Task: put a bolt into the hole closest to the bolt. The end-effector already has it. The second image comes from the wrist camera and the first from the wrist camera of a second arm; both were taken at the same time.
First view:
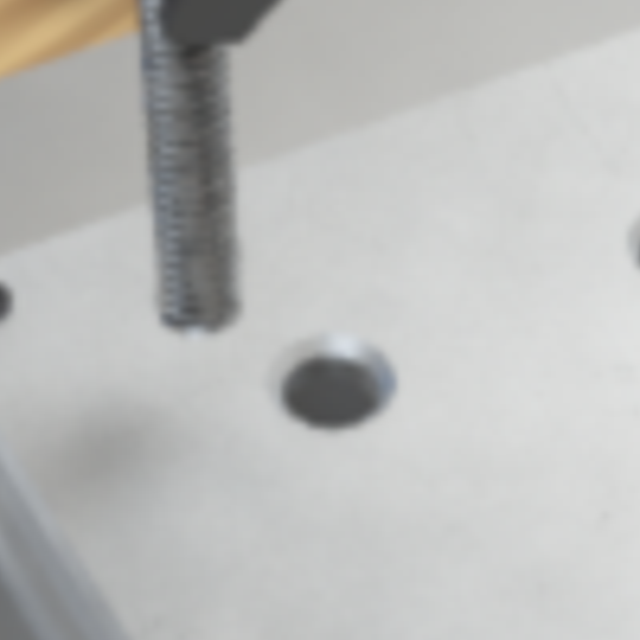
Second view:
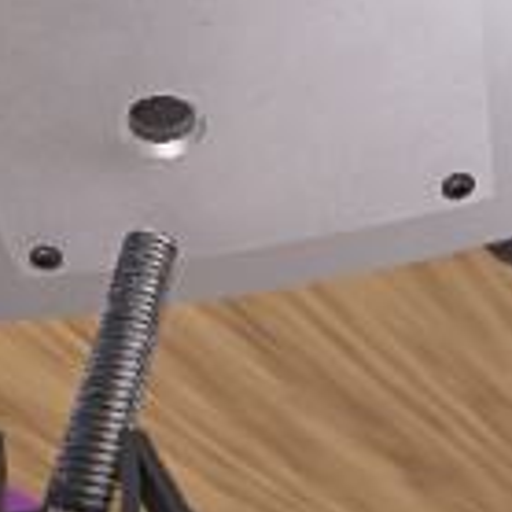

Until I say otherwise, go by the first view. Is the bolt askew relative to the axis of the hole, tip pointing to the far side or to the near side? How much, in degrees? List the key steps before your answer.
If it were straight, the bolt would be seen about 43° from end-on
It's seen about 53° from end-on
Its back end leans 53 - 43 = 10° to the far side, so its tip points to the near side
=> 10 degrees to the near side
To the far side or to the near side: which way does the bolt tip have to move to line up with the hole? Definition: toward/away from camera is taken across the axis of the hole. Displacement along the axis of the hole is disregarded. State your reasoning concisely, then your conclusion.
The first view: tip at (200, 314), hole at (331, 381)
The second view: tip at (151, 244), hole at (161, 126)
Let g be the gap along the axis, d the offset away from the first view's camera, and s the offset to the right in the first view
s ≈ -12.4 mm
In the first view it looks 5.9 mm out along the axis: 0.67 g + 0.74 d + 0.02 s = 5.9
In the second view it looks -1.2 mm across the axis (right is positive): -0.97 d + 0.26 s = -1.2
Solving: g = 11.5 mm, d = -2.1 mm
=> Far side
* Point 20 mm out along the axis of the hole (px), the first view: (336, 234)
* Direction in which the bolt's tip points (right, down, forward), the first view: [0.05, 0.75, 0.66]
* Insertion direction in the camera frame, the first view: [0.01, 0.63, 0.78]
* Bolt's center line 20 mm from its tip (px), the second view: (120, 359)
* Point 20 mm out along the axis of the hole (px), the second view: (160, 235)
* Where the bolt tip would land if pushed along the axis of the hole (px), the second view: (152, 185)
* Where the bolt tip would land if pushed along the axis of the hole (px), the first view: (201, 396)
